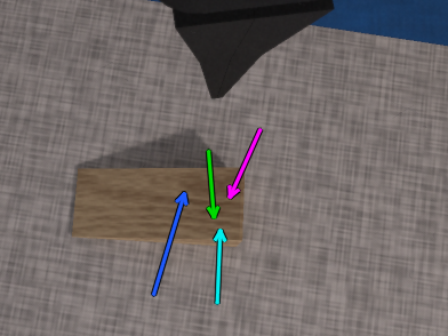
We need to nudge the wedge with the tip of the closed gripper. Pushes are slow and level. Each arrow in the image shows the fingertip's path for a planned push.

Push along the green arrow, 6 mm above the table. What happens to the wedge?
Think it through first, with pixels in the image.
The push goes from (208, 151) to (213, 216).
In the image, it goes mostly down.
The center of mass is at (179, 206).
The push's line passes right of the center of mass.
Pushing down, right of the center of mass, turns it clockwise.
Answer: It slides, and turns clockwise by about 30° (seen from above).
